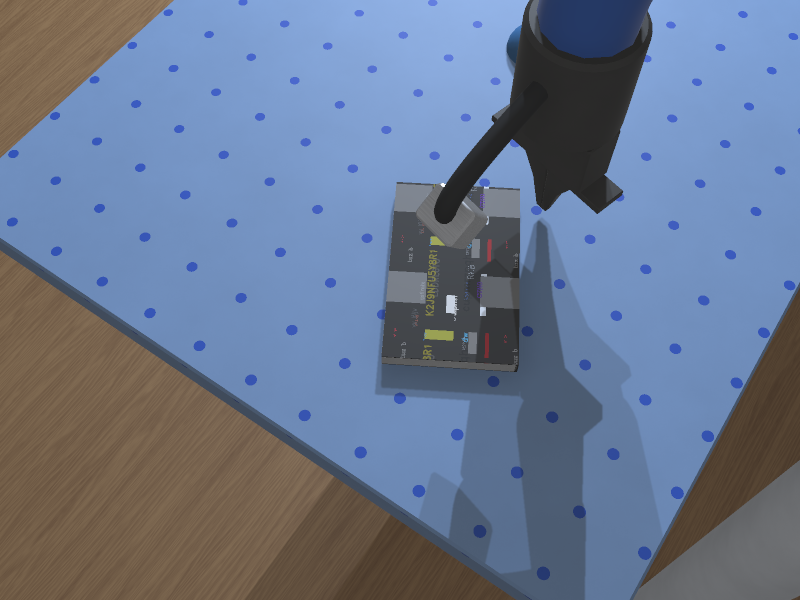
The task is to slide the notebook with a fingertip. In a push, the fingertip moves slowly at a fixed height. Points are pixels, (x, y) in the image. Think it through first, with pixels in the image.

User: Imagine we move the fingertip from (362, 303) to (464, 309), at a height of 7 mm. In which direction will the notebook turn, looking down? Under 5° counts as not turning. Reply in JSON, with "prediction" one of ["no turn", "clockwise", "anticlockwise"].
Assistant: Center of mass: (453, 272)
Looking along the push, its line passes 29 mm right of the center of mass.
Pushing on the right turns it counterclockwise.
Answer: {"prediction": "anticlockwise"}
